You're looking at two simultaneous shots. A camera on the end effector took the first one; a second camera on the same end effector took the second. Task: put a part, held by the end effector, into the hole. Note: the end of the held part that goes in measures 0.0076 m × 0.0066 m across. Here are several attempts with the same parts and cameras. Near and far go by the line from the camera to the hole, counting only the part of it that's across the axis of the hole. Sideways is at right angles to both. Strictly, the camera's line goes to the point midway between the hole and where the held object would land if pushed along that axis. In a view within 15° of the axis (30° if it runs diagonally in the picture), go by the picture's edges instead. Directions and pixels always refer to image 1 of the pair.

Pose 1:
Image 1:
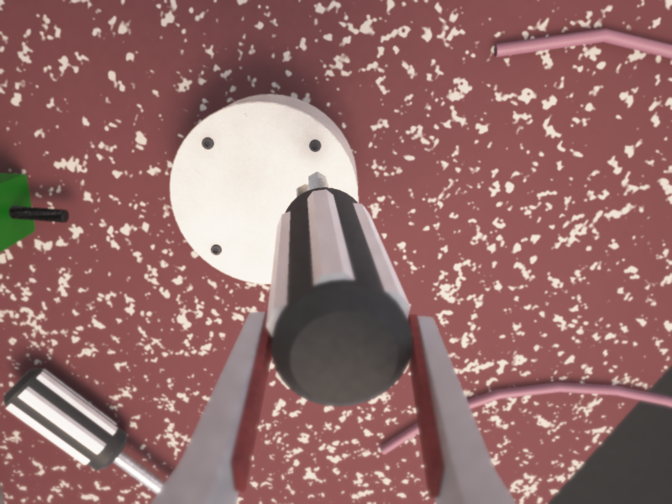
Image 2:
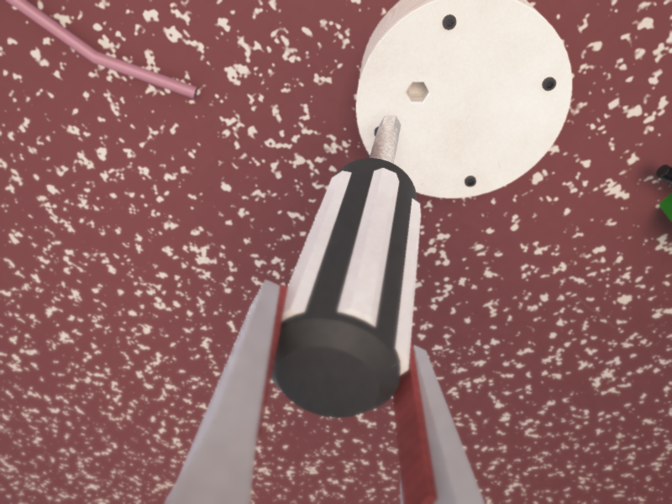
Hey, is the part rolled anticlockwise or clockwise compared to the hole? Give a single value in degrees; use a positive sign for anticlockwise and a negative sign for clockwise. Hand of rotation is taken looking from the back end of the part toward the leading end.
0
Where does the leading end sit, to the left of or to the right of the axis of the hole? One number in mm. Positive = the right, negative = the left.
+3
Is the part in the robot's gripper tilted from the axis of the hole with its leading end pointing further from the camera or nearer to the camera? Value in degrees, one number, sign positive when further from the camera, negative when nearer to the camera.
+2
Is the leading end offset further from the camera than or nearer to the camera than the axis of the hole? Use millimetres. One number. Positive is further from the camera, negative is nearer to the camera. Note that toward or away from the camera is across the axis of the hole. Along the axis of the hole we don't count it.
-11

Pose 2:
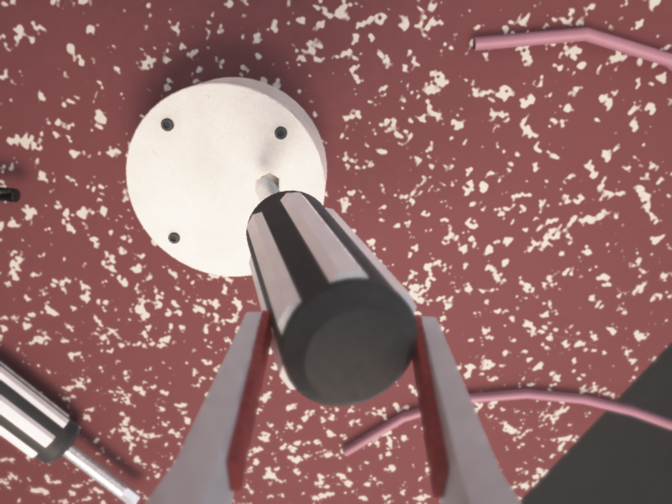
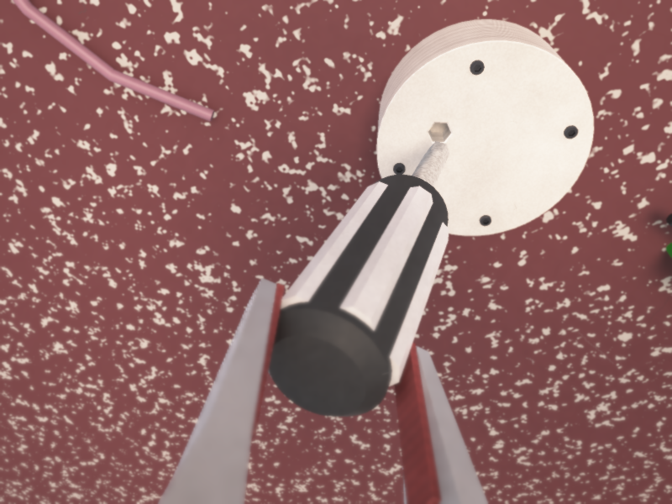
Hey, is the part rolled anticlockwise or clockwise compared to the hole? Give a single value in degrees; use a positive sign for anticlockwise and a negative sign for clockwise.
-4
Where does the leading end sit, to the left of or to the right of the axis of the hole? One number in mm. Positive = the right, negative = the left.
-1
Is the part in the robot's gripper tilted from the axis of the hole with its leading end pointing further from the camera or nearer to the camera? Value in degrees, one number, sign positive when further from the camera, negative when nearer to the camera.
+9
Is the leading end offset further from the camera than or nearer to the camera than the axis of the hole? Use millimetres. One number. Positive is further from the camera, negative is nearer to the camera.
-2

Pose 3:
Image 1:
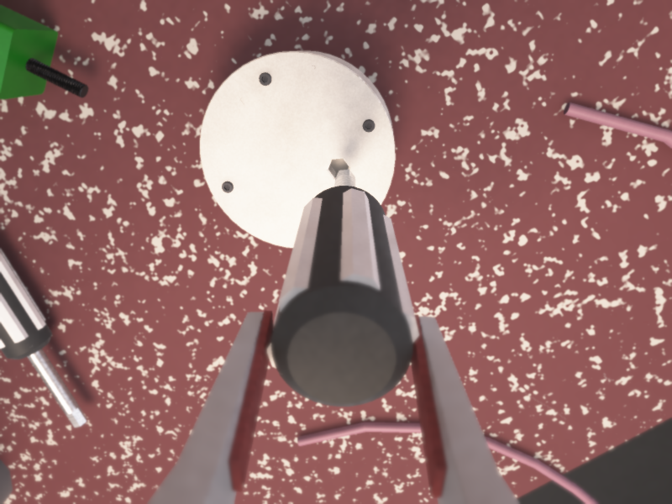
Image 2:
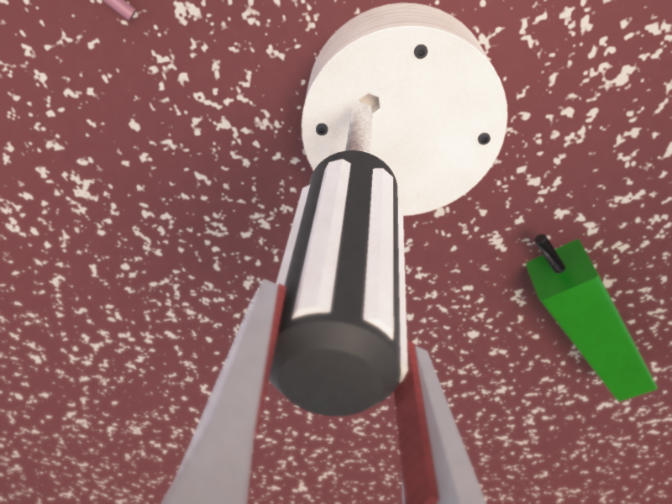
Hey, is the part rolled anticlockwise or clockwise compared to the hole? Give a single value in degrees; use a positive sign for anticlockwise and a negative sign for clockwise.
0
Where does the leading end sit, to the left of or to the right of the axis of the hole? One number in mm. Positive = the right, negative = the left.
+3
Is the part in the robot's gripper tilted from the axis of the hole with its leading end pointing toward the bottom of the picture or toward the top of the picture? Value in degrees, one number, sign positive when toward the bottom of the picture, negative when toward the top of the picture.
0
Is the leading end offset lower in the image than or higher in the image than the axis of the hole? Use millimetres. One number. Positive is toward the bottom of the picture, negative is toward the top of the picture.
+1
